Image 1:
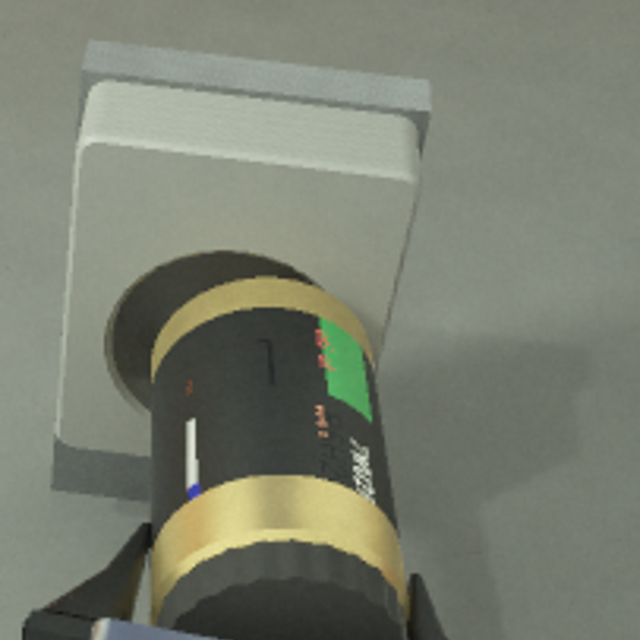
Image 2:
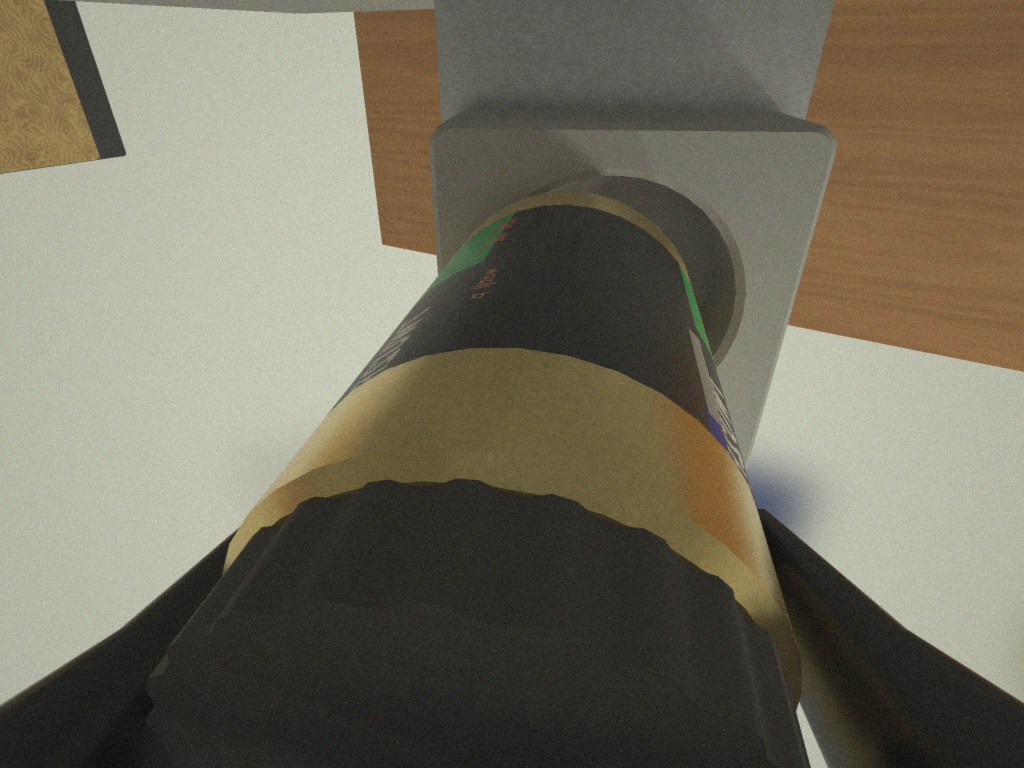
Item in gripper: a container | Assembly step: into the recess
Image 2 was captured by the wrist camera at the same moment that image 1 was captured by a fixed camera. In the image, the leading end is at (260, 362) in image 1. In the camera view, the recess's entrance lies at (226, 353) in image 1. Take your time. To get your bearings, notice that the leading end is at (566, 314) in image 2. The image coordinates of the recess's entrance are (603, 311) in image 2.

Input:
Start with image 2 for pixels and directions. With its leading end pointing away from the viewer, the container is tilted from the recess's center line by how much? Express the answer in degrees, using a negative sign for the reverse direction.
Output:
1
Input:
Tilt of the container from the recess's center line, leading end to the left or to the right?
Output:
right
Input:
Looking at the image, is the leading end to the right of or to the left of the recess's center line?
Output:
left
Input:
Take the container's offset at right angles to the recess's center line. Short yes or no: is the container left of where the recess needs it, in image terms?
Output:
Yes
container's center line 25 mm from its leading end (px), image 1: (264, 419)
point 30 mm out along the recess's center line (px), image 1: (221, 420)
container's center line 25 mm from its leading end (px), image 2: (556, 359)
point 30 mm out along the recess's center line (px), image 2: (611, 366)
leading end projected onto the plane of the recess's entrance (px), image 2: (566, 310)
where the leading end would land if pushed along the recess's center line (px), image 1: (260, 357)
